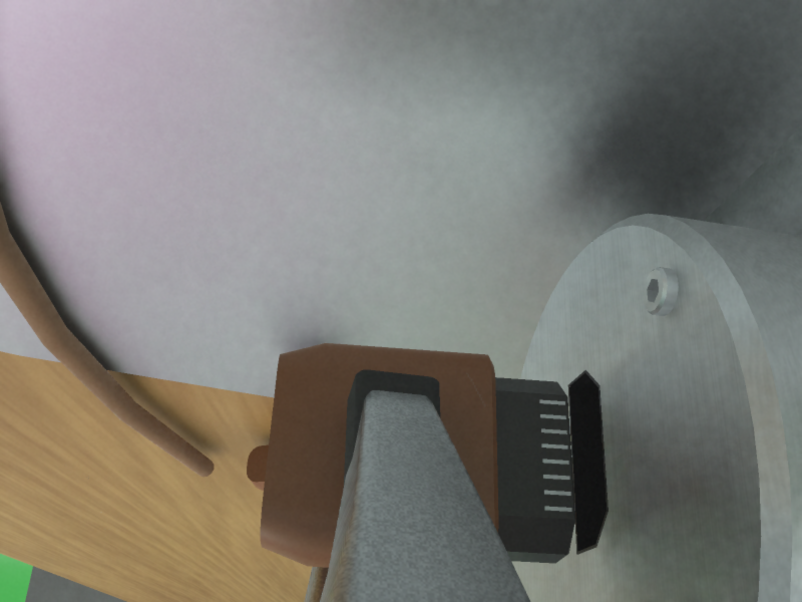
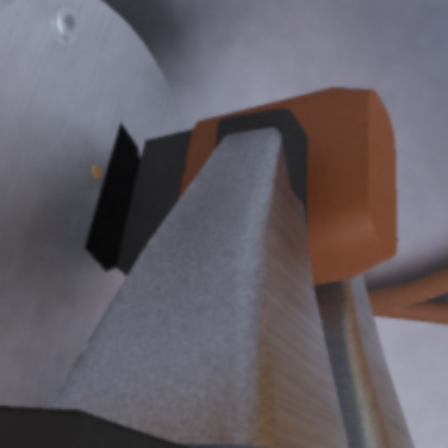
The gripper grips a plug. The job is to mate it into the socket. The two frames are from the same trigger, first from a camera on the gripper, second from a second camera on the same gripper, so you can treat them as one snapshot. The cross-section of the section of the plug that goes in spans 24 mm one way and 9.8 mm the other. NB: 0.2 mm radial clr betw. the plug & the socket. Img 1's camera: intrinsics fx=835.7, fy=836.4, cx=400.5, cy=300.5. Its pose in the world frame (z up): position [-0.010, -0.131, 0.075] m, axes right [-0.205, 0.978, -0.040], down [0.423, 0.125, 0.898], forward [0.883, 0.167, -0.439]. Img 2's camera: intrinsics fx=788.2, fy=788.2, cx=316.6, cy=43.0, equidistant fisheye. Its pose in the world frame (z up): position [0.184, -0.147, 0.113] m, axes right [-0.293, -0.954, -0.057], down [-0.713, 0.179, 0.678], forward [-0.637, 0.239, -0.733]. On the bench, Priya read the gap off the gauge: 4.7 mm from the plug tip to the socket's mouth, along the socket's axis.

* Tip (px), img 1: (562, 466)
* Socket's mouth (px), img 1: (587, 456)
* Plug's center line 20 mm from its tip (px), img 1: (416, 456)
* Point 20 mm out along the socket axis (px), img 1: (450, 442)
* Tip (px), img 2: (147, 217)
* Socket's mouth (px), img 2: (119, 201)
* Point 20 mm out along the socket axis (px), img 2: (232, 187)
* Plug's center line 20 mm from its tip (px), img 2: (258, 196)
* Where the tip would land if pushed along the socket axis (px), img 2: (121, 220)
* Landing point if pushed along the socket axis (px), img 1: (594, 469)
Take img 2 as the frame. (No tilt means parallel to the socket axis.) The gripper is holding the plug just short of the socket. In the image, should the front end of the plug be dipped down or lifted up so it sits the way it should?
up
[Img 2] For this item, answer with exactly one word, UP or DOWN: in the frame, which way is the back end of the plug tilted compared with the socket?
UP
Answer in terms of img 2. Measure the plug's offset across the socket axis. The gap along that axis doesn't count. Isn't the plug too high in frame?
No
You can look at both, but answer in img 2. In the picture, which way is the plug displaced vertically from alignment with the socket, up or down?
Down
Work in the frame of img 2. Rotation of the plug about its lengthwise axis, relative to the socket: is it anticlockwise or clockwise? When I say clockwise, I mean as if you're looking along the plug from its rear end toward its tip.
Anticlockwise
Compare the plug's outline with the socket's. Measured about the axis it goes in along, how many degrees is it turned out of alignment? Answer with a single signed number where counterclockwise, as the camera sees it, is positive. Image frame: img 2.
+2 degrees
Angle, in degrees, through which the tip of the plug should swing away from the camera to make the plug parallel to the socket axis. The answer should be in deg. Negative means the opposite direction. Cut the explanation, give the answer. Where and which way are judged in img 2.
-5
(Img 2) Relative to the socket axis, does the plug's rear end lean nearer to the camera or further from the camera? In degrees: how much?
Nearer, 5°
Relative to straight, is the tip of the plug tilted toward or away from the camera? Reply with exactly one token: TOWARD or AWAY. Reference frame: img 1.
TOWARD
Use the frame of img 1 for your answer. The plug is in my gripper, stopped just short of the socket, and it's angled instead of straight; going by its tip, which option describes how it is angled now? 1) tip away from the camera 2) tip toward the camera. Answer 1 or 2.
2
